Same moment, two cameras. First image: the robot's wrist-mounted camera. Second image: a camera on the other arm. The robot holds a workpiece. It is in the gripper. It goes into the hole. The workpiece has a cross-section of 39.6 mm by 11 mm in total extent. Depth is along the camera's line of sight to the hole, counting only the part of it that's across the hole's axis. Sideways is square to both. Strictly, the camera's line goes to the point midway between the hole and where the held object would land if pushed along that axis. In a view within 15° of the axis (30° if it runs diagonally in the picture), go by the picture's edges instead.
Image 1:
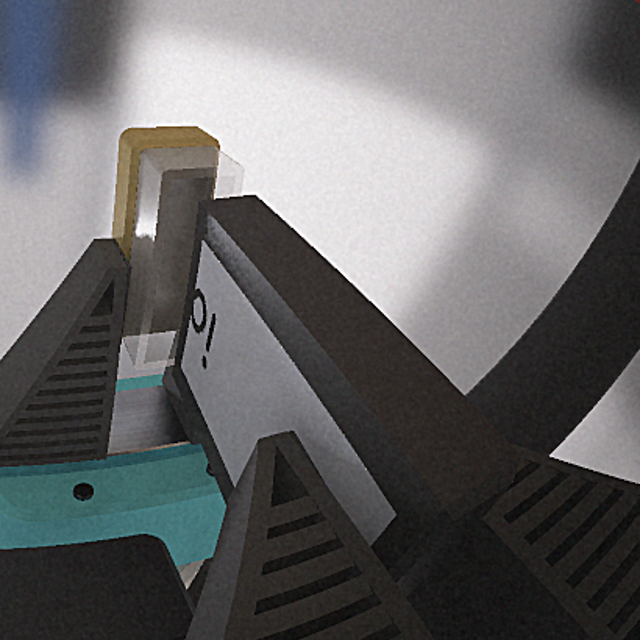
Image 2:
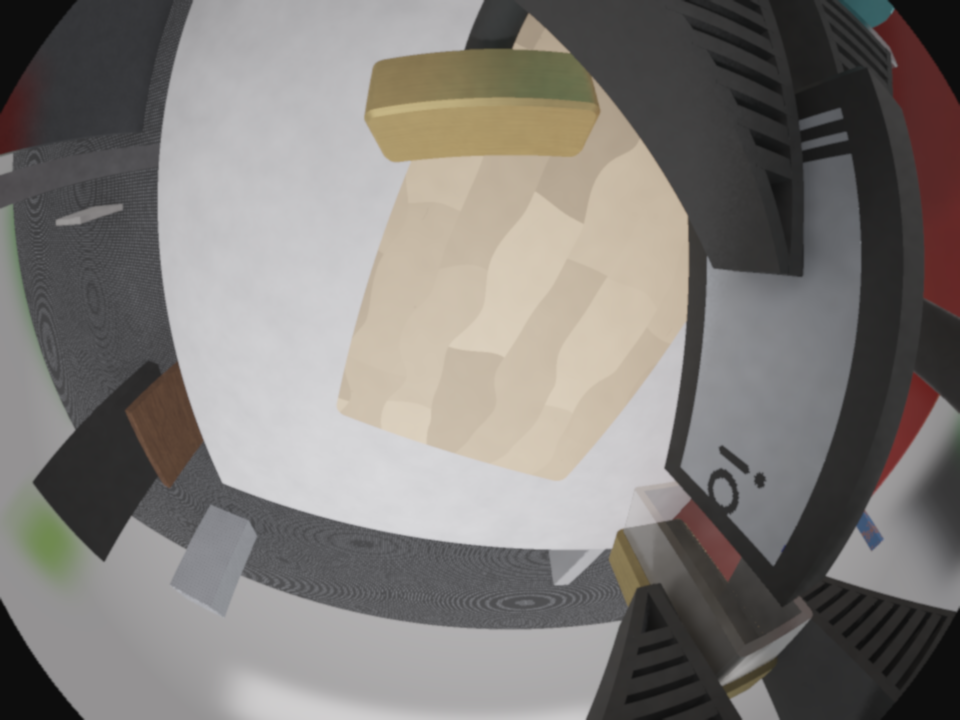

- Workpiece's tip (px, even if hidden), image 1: (210,289)
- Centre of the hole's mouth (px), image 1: (189,277)
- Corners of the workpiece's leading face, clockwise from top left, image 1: (202,203), (244,198), (214,357), (176,364)
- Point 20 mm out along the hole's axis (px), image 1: (232,337)
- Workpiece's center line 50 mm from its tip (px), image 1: (340,498)
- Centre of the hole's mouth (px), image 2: (715,546)
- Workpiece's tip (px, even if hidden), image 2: (735,523)
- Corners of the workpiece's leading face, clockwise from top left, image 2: (670,475), (700,468), (811,581), (779,603)
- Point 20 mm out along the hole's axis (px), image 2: (753,450)
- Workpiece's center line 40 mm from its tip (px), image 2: (791,288)
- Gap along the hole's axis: 5 mm
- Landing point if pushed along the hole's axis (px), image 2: (726,543)
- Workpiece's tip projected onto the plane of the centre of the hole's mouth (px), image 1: (200,276)

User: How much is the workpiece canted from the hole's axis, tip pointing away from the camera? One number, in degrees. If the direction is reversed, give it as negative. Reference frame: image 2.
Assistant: 2

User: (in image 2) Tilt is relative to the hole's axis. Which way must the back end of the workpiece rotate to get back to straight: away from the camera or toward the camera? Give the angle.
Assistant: Away from the camera, 2°

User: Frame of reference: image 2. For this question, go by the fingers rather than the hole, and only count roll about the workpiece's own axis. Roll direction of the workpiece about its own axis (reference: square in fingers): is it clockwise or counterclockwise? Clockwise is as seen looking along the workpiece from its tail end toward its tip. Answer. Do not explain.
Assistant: Counterclockwise

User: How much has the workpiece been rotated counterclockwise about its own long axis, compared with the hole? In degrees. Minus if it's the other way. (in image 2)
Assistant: 2

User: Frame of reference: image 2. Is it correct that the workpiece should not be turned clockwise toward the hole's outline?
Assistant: No

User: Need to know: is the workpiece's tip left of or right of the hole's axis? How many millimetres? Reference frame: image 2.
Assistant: Right, 2 mm
